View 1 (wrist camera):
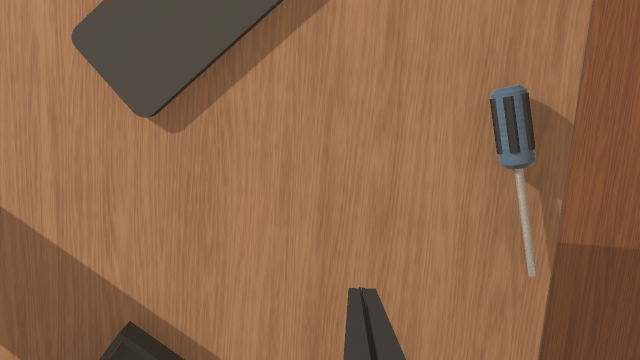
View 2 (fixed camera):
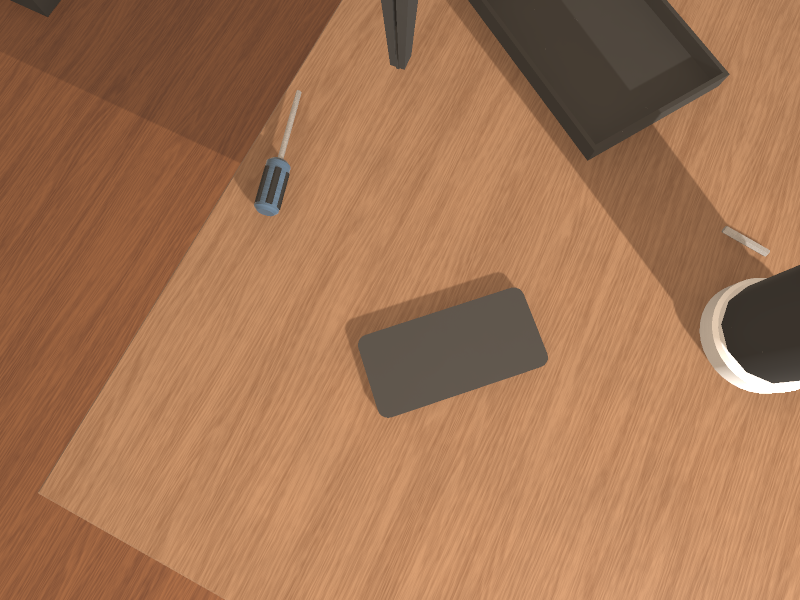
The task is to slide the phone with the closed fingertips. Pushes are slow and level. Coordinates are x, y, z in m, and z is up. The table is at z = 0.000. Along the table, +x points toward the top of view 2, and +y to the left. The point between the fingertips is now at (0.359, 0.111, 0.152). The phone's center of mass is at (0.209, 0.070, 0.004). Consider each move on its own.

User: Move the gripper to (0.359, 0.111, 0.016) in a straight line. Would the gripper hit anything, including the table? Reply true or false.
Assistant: false

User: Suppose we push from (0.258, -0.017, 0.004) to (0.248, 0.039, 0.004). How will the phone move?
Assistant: It slides, and turns counterclockwise by about 10° (seen from above).

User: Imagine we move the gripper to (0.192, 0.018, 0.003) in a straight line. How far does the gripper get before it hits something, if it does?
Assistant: About 0.233 m

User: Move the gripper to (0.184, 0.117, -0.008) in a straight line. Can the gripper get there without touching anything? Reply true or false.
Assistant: false

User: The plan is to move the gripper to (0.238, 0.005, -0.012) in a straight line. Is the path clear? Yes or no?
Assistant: No

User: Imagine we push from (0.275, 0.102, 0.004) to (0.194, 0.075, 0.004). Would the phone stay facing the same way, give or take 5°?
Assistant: No.
